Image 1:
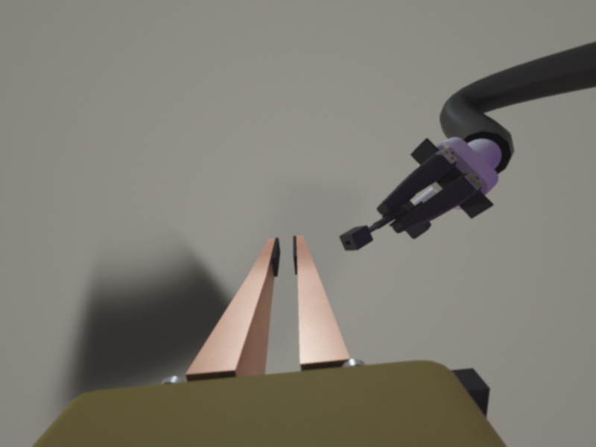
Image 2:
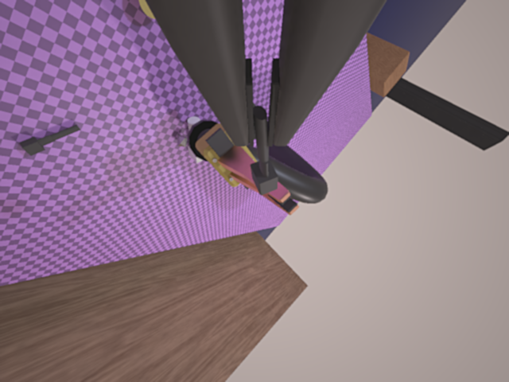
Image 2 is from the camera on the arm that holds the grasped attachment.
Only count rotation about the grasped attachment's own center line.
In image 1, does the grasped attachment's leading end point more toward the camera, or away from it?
Toward
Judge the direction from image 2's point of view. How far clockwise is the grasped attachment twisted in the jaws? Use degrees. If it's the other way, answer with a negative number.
-22
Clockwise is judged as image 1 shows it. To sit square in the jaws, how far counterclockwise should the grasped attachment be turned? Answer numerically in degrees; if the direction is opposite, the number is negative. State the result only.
+22
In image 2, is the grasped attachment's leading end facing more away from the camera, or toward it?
Away
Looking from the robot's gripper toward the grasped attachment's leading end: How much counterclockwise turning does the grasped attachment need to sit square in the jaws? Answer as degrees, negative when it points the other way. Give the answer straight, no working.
-22
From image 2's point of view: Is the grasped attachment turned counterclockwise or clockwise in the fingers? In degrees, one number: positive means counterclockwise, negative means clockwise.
+22
